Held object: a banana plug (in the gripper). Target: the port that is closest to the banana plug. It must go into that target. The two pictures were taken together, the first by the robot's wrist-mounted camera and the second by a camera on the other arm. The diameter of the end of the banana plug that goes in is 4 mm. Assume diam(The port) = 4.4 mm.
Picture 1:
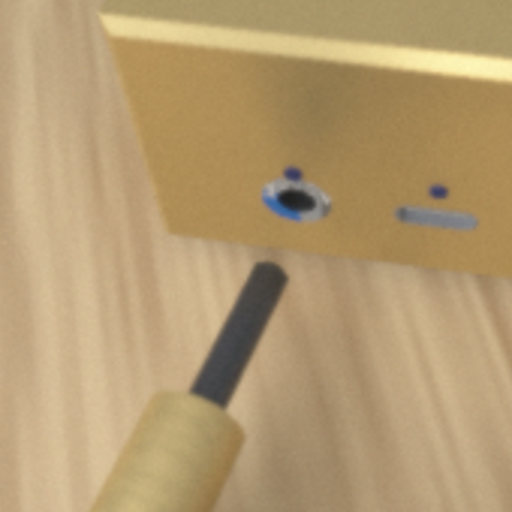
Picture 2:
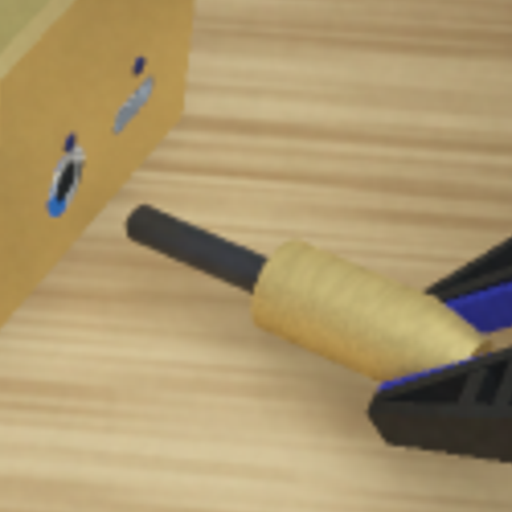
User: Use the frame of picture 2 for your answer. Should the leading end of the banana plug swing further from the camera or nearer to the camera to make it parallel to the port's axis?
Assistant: nearer
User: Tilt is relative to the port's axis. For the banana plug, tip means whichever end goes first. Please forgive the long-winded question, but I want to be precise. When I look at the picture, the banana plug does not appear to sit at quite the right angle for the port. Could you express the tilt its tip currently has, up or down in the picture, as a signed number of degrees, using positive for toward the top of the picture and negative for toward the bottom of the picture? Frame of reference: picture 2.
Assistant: +3°
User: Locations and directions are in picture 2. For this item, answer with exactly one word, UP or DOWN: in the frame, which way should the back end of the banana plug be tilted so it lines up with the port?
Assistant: UP
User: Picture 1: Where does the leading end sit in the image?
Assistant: [272, 269]
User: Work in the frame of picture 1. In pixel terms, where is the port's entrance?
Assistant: [296, 200]
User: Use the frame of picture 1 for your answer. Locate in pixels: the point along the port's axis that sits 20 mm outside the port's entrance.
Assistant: [255, 368]
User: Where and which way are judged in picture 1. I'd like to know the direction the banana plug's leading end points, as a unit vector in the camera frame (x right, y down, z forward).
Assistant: [0.31, -0.70, 0.64]
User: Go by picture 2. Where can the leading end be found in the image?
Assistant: [133, 220]
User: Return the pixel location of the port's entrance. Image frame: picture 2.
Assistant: [65, 181]
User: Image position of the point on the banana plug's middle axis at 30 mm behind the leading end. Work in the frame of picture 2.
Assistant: [381, 328]
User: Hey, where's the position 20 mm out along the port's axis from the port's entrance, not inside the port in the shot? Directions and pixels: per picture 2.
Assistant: [240, 246]
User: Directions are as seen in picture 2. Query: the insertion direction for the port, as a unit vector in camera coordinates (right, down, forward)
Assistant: [-0.85, -0.39, 0.35]
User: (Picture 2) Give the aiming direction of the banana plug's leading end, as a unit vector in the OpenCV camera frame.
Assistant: [-0.75, -0.44, 0.50]
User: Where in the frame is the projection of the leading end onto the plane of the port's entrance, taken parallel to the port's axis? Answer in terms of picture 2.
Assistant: [61, 193]
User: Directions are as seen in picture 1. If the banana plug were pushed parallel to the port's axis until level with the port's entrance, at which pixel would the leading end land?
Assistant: [289, 204]
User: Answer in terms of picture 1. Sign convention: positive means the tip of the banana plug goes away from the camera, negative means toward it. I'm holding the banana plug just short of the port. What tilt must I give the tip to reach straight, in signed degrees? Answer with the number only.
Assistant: -3
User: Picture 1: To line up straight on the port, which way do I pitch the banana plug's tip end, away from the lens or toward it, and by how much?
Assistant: Toward the lens, 3°
